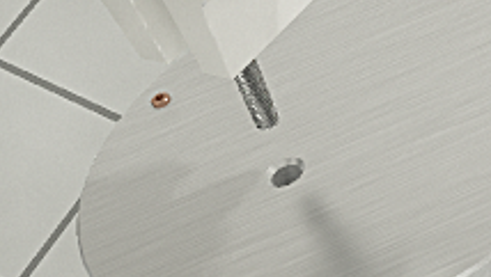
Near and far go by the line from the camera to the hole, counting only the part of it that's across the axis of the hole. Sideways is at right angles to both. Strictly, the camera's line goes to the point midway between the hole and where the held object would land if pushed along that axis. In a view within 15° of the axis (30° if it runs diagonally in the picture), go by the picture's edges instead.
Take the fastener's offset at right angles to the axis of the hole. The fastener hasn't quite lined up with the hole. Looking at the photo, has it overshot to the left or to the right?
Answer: It has overshot to the right.

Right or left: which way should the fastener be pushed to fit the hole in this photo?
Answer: It should be pushed to the left.

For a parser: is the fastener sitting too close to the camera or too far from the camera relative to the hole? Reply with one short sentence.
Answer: It is too far from the camera.

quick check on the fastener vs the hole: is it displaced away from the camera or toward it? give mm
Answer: away from the camera, 2 mm

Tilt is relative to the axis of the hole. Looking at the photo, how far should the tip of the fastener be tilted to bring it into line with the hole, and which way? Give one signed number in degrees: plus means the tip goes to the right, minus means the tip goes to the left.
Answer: 3.1°
